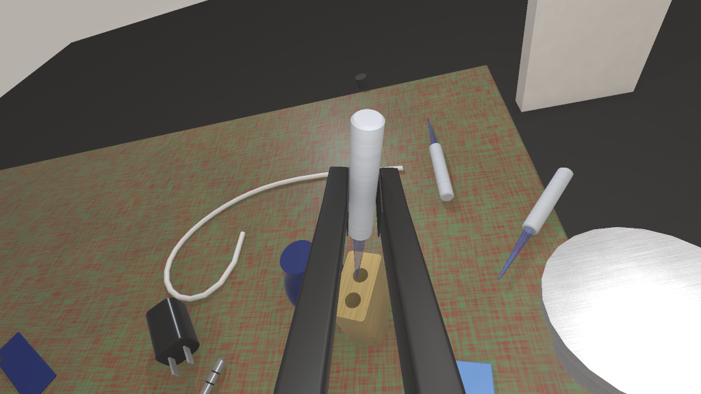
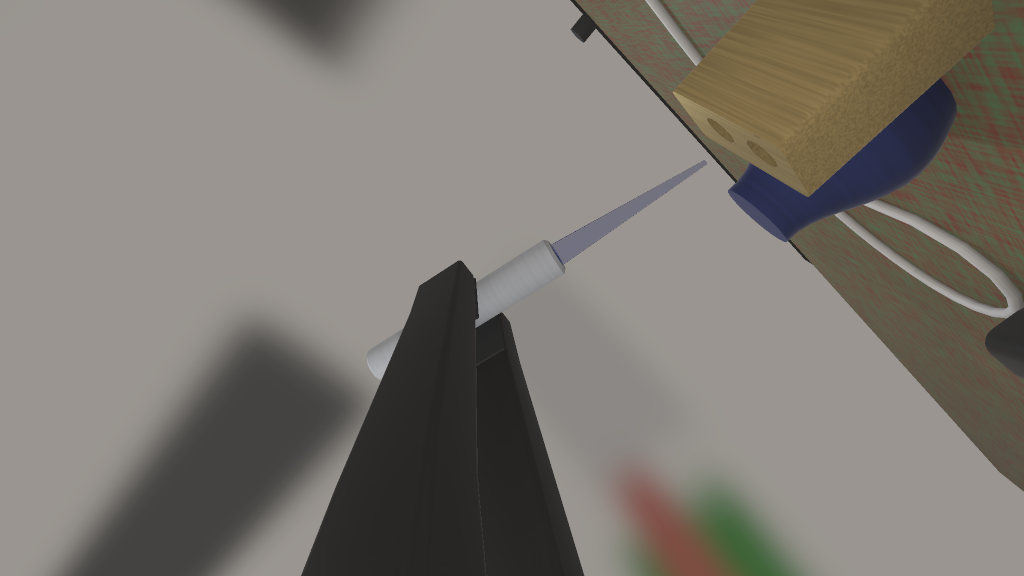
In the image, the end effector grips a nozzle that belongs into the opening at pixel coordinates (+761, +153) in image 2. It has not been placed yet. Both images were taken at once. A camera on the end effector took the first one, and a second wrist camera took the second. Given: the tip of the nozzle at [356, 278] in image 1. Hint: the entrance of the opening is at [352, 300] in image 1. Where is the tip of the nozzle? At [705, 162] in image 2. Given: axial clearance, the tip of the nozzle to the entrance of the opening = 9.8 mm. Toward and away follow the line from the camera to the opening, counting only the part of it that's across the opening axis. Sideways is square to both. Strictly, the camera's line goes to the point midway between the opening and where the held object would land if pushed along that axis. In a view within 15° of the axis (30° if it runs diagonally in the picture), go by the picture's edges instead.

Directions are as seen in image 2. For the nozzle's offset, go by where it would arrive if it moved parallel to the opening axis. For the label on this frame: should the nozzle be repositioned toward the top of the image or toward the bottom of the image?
Bottom

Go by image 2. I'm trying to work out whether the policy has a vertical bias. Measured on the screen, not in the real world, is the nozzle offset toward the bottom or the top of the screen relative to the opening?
Top

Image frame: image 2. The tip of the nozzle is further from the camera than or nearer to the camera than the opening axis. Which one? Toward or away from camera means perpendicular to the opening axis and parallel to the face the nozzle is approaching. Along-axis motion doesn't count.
Further

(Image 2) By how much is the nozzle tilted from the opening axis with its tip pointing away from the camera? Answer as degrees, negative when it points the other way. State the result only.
8

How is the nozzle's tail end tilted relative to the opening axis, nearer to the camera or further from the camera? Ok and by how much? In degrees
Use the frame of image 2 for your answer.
Nearer, 8°

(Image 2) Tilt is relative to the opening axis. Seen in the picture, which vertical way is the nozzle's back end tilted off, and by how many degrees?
Up, 14°

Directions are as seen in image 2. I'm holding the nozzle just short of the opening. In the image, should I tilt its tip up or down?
Up
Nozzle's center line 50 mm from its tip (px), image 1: [359, 231]
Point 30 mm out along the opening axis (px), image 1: [339, 278]
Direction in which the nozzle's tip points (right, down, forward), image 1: [-0.02, 0.66, 0.75]
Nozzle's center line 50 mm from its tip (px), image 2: [555, 255]
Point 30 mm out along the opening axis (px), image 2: [676, 236]
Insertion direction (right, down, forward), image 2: [0.65, -0.70, -0.29]
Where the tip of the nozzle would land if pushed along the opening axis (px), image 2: [732, 135]
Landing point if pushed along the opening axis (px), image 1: [360, 284]

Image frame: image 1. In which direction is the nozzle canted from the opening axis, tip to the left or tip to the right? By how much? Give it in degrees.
Left, 14°

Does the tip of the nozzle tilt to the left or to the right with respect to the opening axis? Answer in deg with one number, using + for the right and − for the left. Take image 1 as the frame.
-14

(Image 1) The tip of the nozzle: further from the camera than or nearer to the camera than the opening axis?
Further

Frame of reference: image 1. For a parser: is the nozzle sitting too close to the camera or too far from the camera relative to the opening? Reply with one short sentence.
It is too far from the camera.
